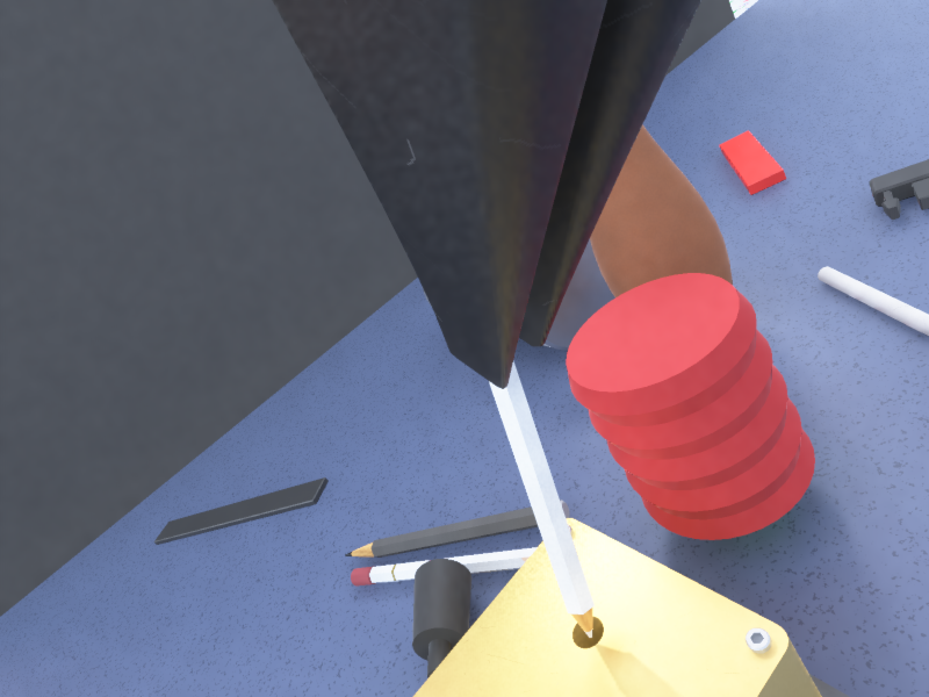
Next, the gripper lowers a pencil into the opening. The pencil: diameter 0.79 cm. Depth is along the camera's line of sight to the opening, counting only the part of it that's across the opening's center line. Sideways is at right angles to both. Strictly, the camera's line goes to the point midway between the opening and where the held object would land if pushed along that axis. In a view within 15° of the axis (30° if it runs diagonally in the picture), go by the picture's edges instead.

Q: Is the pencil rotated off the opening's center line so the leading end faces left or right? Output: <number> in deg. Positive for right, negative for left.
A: -17
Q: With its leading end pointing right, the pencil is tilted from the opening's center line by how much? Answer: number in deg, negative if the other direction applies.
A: -17
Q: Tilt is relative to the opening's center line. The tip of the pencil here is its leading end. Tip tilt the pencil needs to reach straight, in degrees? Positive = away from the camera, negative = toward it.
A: +10°
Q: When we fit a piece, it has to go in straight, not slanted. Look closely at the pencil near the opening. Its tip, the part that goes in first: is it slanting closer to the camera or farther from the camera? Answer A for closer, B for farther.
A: A
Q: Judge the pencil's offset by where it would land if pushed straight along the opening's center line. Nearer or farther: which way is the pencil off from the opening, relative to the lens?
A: Nearer
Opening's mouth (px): (587, 632)
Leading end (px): (590, 636)
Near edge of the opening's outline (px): (597, 643)
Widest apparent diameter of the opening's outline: 35 px
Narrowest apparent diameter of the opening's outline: 29 px
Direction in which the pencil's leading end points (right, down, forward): [0.32, 0.92, 0.21]
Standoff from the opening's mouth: 1.5 mm
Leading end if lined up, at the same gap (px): (585, 628)
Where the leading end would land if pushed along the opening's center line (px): (593, 639)
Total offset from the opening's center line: 2.8 mm
